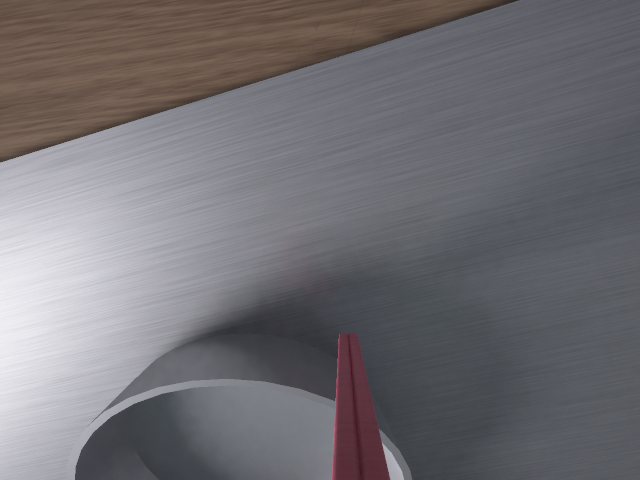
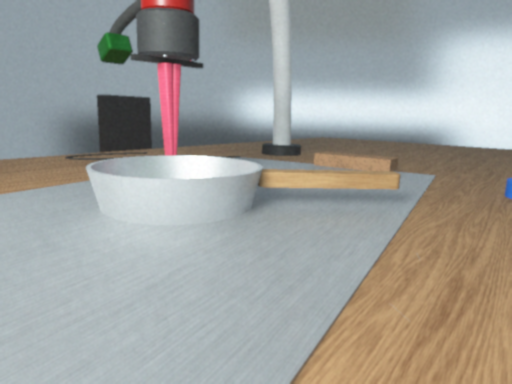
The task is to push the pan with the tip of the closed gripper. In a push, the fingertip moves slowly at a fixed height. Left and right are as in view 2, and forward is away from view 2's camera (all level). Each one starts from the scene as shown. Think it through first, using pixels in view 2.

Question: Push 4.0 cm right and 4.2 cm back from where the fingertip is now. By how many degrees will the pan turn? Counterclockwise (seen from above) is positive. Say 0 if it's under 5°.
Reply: Center of mass: [189, 191]
Path: [171, 162] to [200, 168]
Looking along the push, its line passes 3.7 cm left of the center of mass.
Pushing on the left turns it clockwise.
Answer: -14

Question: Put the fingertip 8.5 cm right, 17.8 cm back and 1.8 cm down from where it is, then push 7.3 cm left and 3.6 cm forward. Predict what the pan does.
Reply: Center of mass: [189, 191]
Path: [235, 220] to [149, 206]
Looking along the push, its line passes 5.5 cm left of the center of mass.
Pushing on the left turns it clockwise.
Answer: It slides, and turns clockwise by about 30° (seen from above).

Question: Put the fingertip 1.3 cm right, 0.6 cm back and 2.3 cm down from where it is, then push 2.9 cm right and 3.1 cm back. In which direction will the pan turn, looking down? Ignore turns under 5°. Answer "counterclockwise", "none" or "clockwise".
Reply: Center of mass: [189, 191]
Path: [181, 182] to [202, 188]
Looking along the push, its line passes 4.2 cm left of the center of mass.
Pushing on the left turns it clockwise.
Answer: clockwise

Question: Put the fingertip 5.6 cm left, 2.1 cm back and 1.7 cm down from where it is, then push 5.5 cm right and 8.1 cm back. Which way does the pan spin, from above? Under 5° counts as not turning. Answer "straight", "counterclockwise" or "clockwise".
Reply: Center of mass: [189, 191]
Path: [117, 177] to [145, 194]
Looking along the push, its line passes 3.8 cm right of the center of mass.
Pushing on the right turns it counterclockwise.
Answer: counterclockwise

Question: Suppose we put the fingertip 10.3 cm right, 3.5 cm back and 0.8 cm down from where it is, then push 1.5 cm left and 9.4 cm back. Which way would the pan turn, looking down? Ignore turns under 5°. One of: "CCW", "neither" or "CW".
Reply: Center of mass: [189, 191]
Path: [258, 175] to [241, 192]
Looking along the push, its line passes 5.6 cm left of the center of mass.
Pushing on the left turns it clockwise.
Answer: CW
